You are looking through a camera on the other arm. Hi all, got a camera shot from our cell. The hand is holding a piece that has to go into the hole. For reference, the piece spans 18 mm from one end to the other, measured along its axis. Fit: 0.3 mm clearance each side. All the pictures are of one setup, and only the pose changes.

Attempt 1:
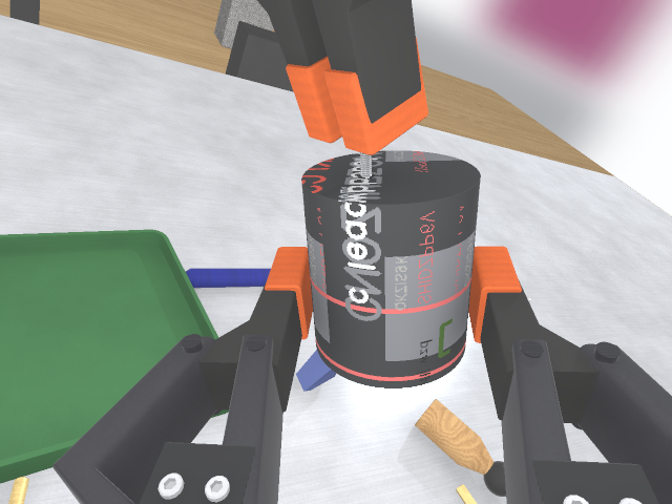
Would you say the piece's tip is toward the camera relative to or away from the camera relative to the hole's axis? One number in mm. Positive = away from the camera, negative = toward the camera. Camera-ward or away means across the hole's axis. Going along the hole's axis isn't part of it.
-0.2
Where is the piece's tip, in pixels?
(366, 175)
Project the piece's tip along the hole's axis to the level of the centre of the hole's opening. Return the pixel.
(366, 176)

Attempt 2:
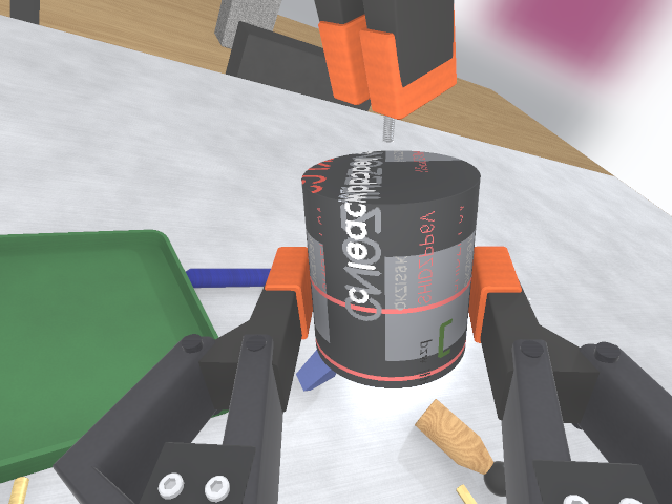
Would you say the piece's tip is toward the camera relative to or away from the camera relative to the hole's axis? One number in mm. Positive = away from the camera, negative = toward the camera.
5.1
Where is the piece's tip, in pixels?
(387, 140)
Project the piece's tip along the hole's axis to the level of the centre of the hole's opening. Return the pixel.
(387, 169)

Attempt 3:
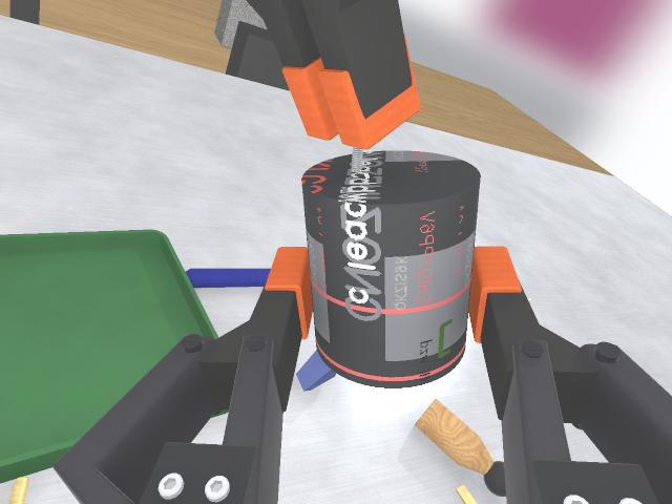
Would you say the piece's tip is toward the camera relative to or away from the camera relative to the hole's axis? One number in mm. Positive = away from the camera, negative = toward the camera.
4.2
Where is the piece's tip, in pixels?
(356, 170)
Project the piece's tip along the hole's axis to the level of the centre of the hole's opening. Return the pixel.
(356, 171)

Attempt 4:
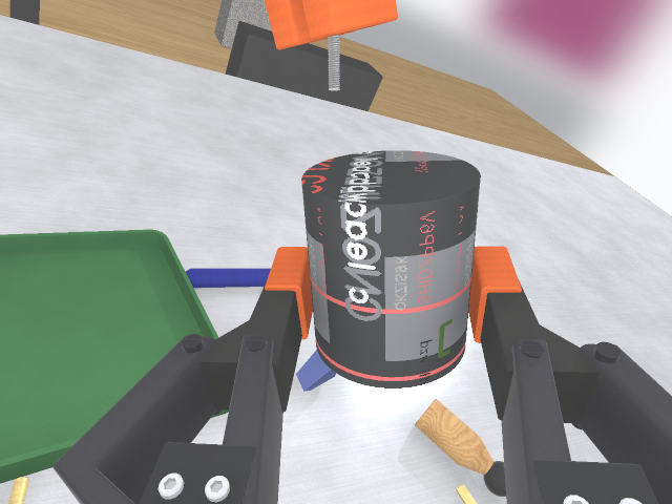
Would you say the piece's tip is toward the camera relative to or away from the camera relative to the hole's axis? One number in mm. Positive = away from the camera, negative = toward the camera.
3.0
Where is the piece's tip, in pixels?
(334, 90)
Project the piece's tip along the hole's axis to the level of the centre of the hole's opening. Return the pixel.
(338, 173)

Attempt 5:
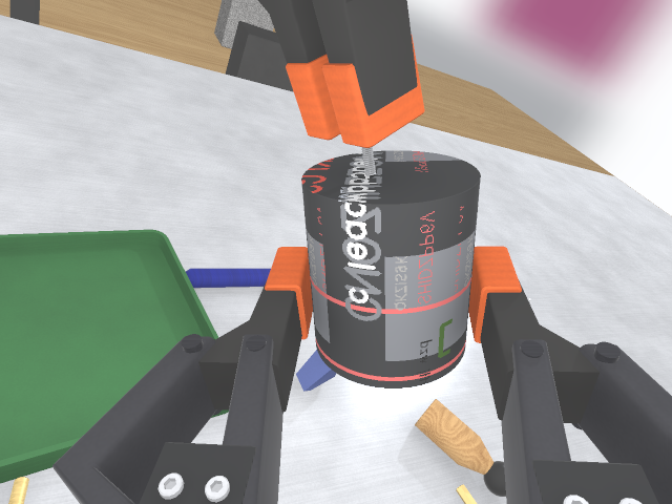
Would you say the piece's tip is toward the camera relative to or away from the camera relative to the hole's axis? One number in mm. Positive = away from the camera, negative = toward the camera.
0.6
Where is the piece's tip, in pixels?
(370, 174)
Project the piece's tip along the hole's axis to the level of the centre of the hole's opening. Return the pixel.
(370, 175)

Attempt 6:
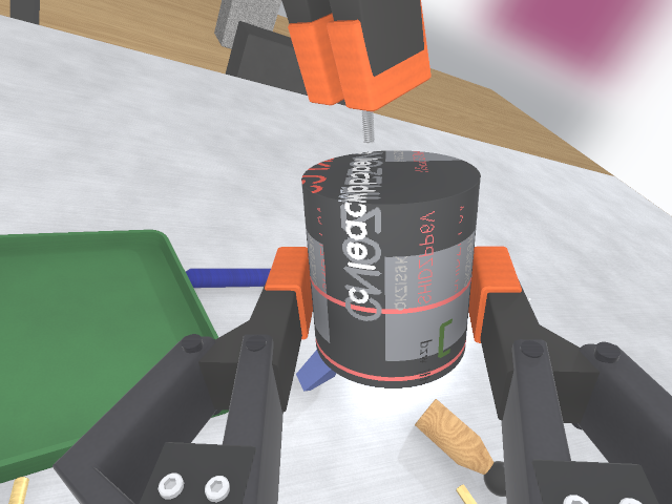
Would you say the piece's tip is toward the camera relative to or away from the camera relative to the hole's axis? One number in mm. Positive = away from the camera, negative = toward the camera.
2.1
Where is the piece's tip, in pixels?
(369, 142)
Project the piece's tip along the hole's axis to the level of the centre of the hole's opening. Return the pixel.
(369, 173)

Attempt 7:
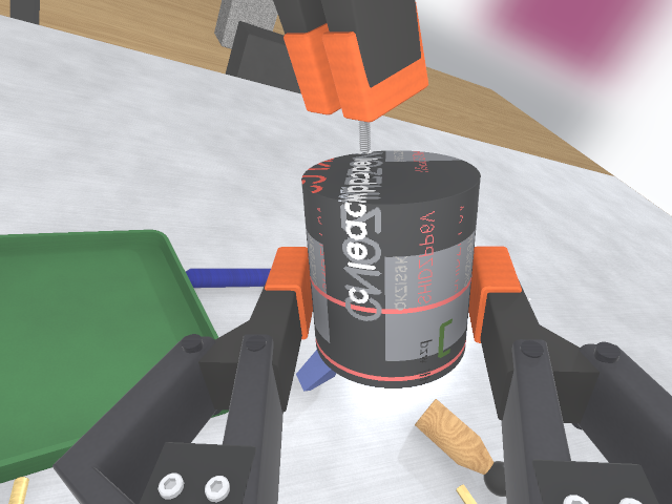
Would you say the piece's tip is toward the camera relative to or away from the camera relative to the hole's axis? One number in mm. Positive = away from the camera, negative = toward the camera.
0.0
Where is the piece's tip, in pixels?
(365, 150)
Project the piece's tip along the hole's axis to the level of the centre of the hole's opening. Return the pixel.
(365, 176)

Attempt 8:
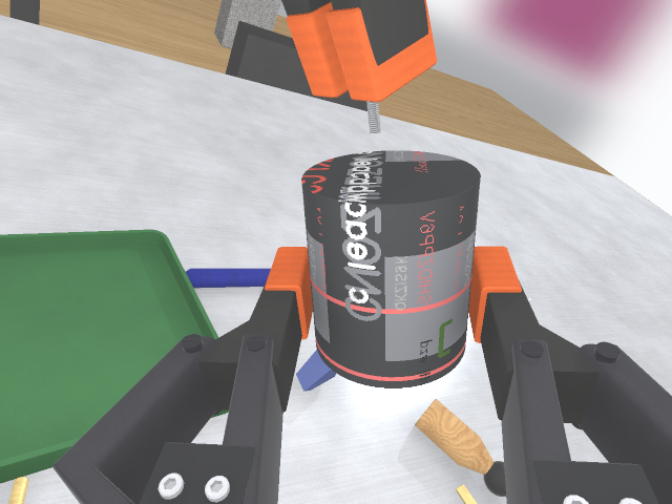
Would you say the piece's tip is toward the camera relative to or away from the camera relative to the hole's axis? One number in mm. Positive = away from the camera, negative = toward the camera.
0.0
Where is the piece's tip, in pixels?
(375, 132)
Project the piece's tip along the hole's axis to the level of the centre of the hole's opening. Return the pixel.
(375, 175)
